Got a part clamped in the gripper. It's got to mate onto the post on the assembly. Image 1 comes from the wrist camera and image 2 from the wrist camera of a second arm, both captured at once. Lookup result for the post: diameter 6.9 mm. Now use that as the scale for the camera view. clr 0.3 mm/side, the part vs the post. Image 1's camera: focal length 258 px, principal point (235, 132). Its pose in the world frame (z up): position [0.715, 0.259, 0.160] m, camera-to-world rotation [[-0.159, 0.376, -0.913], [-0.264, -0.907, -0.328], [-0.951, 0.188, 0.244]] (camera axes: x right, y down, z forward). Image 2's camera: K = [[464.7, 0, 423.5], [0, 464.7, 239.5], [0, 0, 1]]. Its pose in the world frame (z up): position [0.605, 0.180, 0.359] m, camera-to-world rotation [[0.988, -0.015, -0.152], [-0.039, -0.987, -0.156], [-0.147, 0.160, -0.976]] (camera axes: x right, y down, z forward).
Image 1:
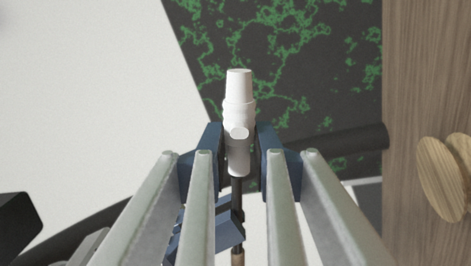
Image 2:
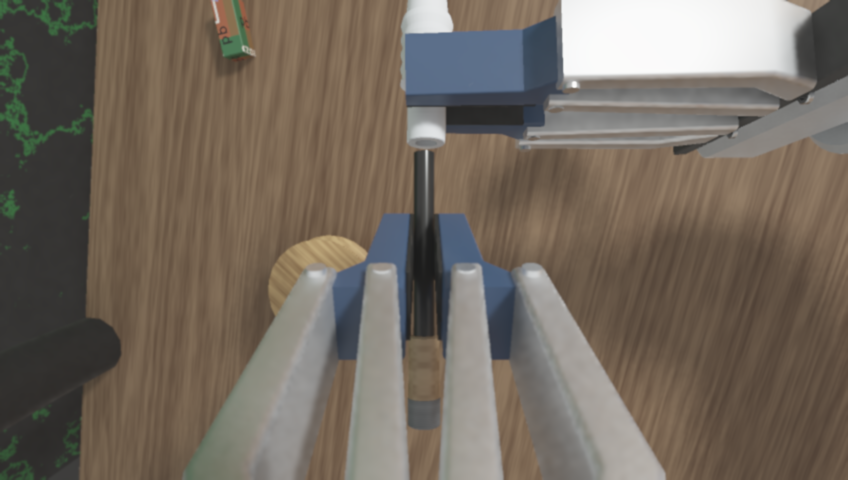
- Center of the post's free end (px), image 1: (236, 176)
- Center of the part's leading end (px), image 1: (239, 171)
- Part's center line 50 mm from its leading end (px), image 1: (239, 88)
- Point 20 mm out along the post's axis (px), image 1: (236, 146)
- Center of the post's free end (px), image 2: (424, 153)
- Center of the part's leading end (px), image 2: (426, 143)
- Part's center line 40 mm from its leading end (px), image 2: (427, 31)
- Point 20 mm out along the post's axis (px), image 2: (424, 95)
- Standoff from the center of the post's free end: 3.8 mm
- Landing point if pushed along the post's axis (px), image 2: (426, 154)
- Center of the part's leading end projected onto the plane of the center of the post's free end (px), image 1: (239, 176)
